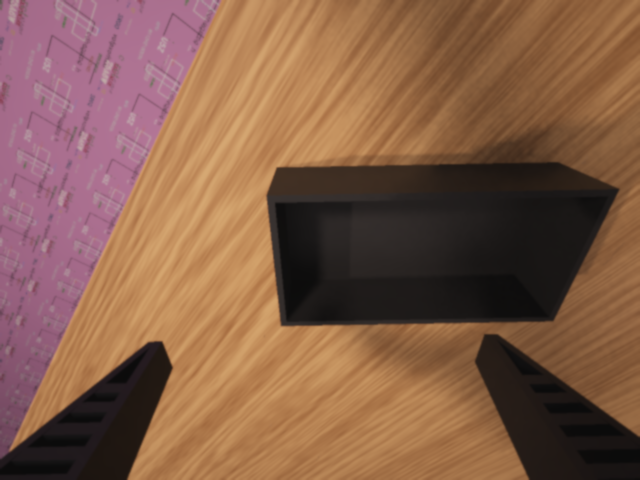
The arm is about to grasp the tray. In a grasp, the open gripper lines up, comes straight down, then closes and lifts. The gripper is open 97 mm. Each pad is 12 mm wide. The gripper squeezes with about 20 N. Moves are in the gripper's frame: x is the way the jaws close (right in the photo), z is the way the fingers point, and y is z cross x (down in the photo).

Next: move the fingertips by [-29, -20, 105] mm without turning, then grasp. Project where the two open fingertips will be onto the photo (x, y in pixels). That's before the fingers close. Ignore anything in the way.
[184, 180] and [353, 176]

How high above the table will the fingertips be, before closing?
23 mm

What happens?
A finger hits the tray on the way in.

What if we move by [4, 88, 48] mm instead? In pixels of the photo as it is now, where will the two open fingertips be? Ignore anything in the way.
[248, 387] and [412, 384]

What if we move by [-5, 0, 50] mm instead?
[203, 263] and [418, 258]
